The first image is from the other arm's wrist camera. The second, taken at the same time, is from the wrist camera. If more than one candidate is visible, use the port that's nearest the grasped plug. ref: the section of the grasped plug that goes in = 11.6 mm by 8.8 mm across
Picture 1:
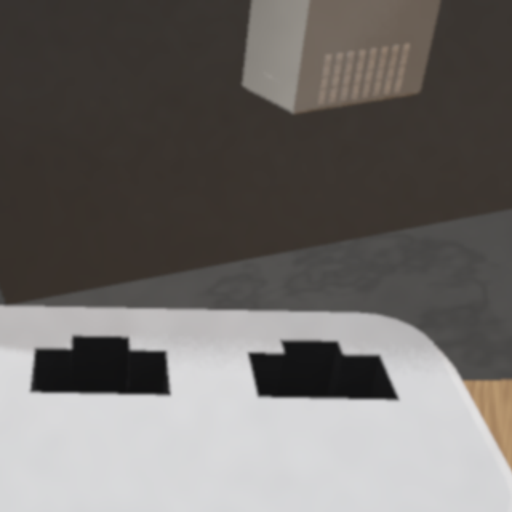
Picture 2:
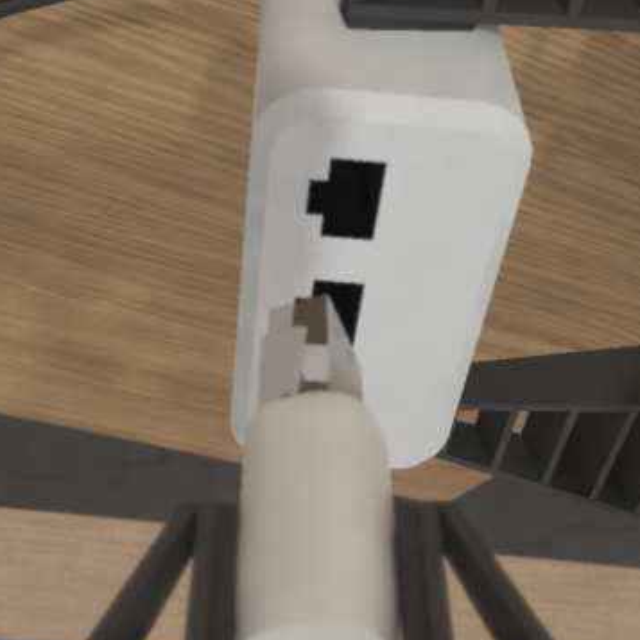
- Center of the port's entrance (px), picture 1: (320, 375)
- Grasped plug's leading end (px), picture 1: (330, 91)
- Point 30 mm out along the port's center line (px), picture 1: (392, 14)
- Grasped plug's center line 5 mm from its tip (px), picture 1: (341, 23)
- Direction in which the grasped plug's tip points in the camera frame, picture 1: [-0.01, 0.81, 0.58]
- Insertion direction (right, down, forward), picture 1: [-0.01, 0.81, 0.58]
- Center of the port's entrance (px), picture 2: (352, 200)
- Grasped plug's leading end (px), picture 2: (316, 337)
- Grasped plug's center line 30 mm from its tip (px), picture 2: (318, 565)
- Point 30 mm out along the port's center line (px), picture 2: (361, 368)
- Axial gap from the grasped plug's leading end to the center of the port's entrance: 23.3 mm
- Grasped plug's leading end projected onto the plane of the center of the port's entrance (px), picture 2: (315, 212)
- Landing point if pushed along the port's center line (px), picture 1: (287, 346)

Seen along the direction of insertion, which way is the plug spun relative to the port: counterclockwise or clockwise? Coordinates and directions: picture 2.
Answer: It's spun counterclockwise.

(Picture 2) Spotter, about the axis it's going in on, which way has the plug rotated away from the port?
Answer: Counterclockwise

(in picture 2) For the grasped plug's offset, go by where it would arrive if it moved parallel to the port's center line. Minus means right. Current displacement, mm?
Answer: 4.7 mm

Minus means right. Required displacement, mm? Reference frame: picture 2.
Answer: -4.7 mm

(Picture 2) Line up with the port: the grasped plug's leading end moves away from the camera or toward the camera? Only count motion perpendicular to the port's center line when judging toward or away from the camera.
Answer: Toward

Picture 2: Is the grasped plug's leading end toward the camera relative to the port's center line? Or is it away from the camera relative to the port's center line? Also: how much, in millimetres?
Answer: Away, 1.6 mm

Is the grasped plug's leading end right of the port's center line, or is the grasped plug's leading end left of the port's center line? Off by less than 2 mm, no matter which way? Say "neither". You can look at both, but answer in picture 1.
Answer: Left
